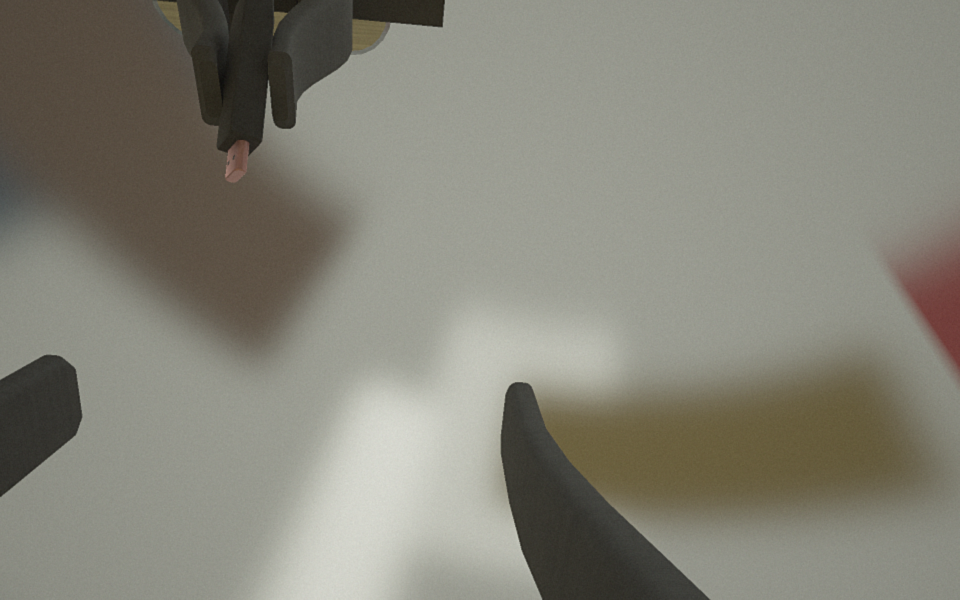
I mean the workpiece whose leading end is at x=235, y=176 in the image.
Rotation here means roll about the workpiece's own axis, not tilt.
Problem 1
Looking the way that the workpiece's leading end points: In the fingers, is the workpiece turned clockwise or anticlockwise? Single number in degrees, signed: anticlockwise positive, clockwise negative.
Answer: +26
